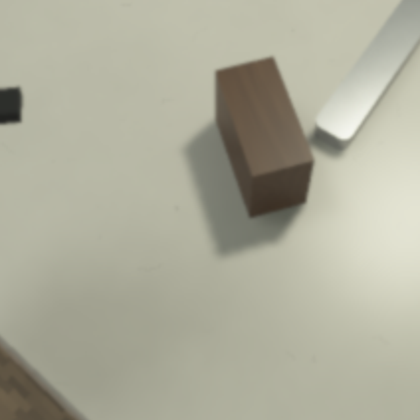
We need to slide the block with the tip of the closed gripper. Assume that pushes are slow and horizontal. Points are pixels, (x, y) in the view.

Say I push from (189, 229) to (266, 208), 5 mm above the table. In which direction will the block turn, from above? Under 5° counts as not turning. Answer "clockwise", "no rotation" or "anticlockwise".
anticlockwise
